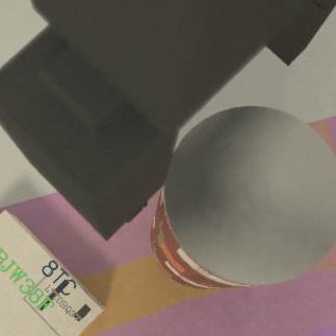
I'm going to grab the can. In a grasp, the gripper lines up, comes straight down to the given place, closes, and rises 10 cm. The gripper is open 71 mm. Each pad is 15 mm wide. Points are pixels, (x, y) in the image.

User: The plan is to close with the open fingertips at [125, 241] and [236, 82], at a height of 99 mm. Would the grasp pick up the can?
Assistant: No.
